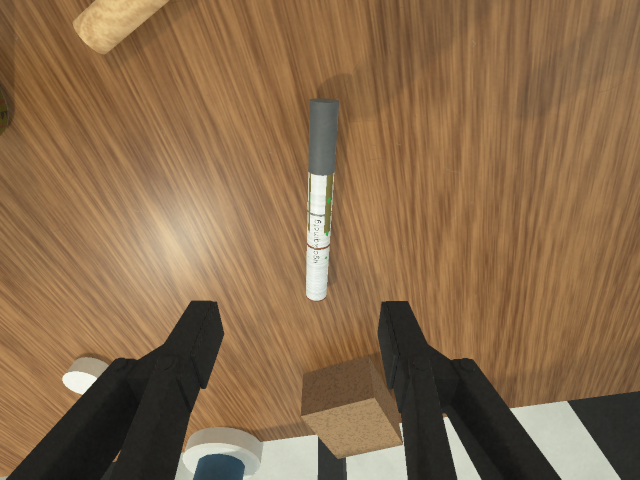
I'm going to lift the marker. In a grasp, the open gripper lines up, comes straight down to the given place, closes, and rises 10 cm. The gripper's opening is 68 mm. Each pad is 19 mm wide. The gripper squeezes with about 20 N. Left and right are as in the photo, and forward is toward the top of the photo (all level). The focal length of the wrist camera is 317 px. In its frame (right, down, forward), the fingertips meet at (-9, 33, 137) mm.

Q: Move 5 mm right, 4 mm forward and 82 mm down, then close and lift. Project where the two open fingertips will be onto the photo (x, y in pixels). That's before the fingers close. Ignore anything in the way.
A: (262, 219) and (368, 219)

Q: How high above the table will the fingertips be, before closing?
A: 16 mm

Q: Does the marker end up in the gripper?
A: No.
